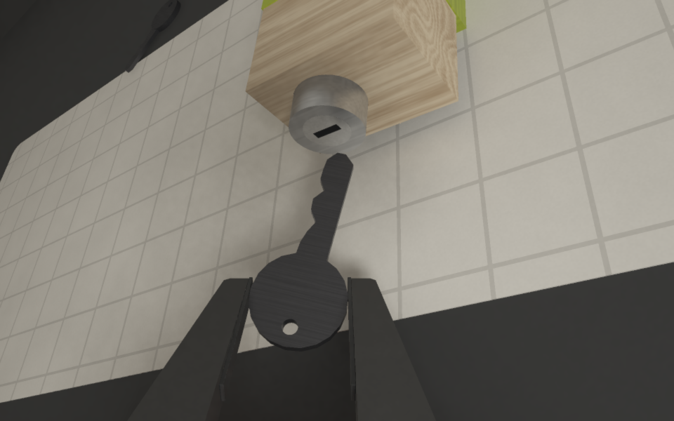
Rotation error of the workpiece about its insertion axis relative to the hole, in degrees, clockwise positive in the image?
+36.7
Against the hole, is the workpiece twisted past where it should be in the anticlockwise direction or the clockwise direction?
clockwise
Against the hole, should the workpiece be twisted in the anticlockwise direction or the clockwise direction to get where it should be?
anticlockwise
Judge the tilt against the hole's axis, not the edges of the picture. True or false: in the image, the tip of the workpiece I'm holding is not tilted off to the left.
True
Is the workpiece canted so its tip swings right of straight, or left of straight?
Right
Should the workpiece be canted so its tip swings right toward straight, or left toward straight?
Left
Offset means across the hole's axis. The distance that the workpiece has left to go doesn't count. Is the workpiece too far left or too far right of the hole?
right
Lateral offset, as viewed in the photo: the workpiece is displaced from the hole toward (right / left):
Right
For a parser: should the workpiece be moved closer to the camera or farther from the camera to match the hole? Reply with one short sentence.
It should be moved closer to the camera.
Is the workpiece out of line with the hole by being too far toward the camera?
No
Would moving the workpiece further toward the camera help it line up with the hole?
Yes
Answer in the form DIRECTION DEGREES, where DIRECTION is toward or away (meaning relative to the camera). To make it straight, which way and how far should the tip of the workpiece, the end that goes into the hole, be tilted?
away 2.5
